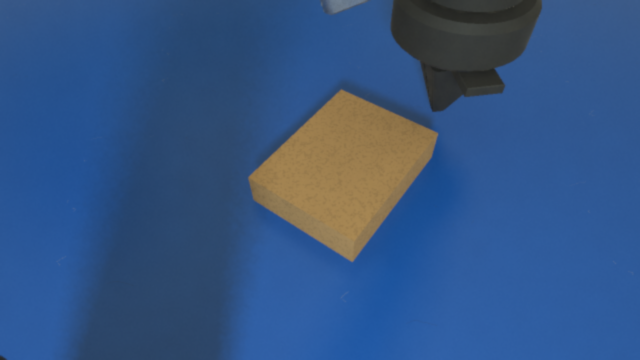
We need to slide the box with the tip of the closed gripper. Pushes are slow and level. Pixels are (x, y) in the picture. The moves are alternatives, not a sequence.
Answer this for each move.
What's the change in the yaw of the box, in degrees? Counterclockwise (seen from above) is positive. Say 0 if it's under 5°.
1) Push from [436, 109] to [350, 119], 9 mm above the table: 20
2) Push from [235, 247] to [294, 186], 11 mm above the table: -10
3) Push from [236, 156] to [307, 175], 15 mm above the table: 18
